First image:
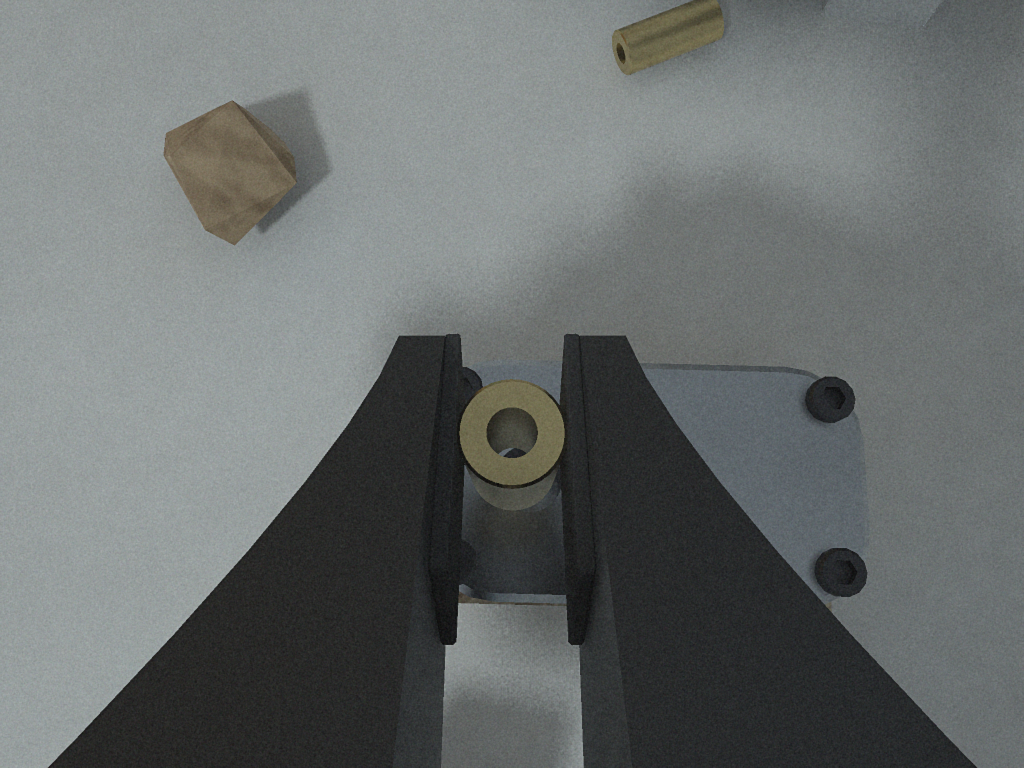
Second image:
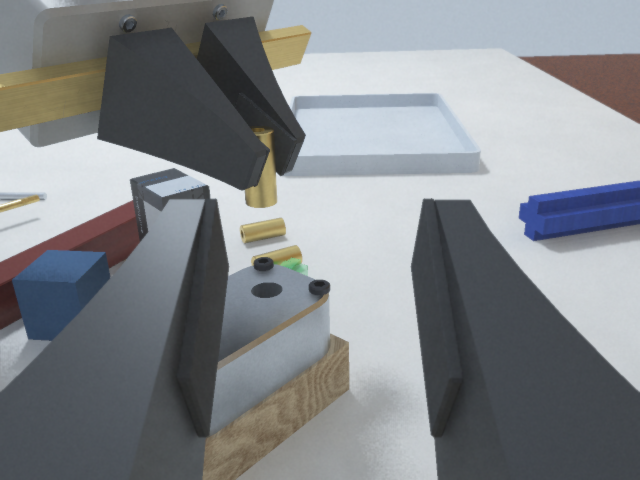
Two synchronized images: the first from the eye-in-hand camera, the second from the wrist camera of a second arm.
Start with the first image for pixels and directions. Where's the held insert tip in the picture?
(512, 467)
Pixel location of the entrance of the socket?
(528, 478)
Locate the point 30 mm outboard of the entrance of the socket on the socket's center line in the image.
(534, 447)
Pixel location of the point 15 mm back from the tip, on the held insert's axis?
(512, 446)
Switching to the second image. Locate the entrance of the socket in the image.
(266, 290)
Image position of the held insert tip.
(261, 201)
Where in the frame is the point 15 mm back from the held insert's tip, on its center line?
(258, 154)
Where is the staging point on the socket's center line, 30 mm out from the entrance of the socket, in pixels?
(260, 202)
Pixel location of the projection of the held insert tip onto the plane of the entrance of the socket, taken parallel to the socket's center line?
(267, 285)
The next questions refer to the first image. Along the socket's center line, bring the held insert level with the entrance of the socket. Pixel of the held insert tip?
(512, 492)
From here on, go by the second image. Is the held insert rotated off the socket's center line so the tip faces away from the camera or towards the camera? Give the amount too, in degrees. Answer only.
0.2° away
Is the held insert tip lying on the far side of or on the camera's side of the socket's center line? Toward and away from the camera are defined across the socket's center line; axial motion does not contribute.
Far side
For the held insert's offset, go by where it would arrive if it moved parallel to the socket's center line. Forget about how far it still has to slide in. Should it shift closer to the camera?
Yes
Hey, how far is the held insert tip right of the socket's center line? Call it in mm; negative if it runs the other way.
0
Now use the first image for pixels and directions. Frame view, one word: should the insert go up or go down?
up
